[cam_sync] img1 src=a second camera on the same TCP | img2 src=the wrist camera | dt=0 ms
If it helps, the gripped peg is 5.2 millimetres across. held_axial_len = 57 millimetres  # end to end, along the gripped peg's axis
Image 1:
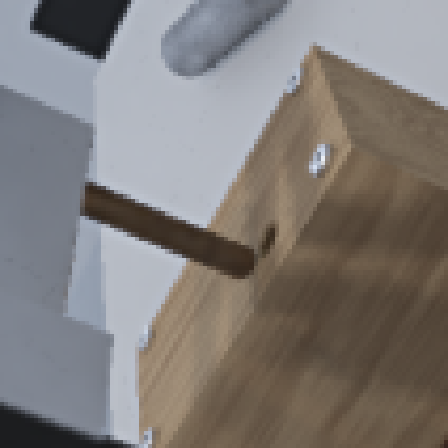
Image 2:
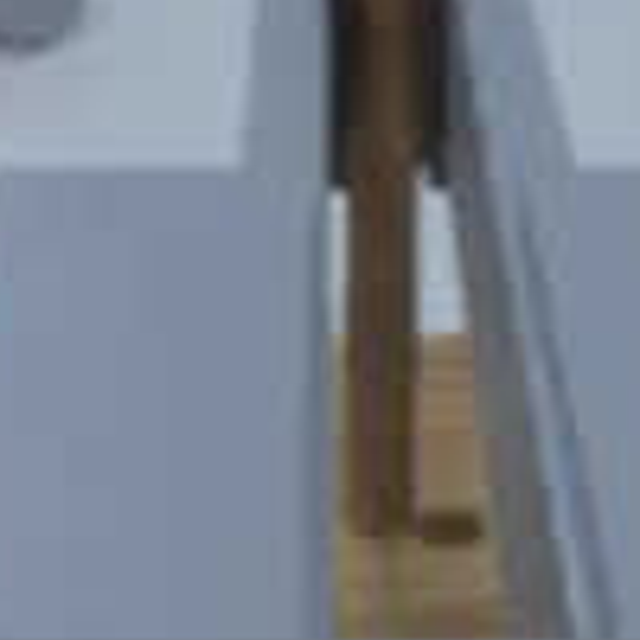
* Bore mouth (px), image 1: (267, 240)
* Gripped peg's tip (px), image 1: (250, 266)
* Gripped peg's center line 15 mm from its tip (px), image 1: (161, 229)
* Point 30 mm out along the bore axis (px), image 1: (85, 163)
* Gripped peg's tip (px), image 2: (379, 527)
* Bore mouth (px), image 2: (449, 524)
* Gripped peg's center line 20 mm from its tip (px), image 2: (381, 274)
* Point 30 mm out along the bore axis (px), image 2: (457, 138)
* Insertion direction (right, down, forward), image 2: [0.00, 0.95, 0.31]
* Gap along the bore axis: 0.1 mm
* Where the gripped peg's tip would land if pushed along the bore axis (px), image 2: (379, 529)
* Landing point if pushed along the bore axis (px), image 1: (251, 266)
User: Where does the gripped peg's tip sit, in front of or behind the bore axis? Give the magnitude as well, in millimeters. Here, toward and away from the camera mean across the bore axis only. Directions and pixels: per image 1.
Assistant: 2.2 mm behind
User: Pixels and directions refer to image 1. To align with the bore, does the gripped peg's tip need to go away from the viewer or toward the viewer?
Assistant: Toward
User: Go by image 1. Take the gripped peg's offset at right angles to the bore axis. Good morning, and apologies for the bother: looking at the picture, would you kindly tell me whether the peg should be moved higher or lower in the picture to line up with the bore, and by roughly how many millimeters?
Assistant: Higher, by 4.6 mm
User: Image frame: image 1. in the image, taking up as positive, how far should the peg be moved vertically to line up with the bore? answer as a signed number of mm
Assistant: +4.6 mm
